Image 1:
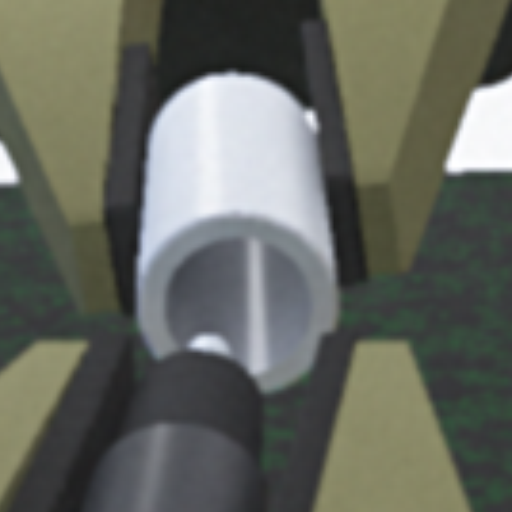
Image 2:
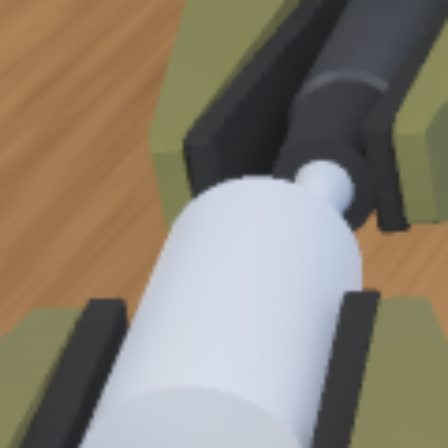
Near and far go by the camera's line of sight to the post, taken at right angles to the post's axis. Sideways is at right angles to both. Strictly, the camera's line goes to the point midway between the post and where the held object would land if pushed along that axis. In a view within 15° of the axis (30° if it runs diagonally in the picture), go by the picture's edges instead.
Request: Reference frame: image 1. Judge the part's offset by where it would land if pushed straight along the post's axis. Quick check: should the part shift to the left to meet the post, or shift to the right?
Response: It should shift to the left.
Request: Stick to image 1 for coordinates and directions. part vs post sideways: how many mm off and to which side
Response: 1.2 mm, right
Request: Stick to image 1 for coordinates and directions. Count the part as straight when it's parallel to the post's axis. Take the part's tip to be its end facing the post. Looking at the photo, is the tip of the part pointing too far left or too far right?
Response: It's pointing too far right.
